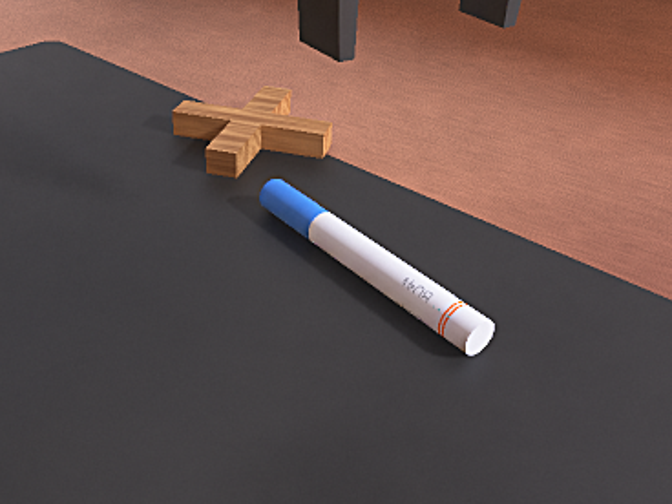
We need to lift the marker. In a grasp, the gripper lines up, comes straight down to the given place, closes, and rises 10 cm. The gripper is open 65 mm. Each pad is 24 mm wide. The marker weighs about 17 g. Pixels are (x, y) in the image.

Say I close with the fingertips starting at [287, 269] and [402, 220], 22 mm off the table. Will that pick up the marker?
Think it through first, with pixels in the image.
Way in: clear.
Between the pads: nothing. They close 6 mm short of it.
Answer: No.
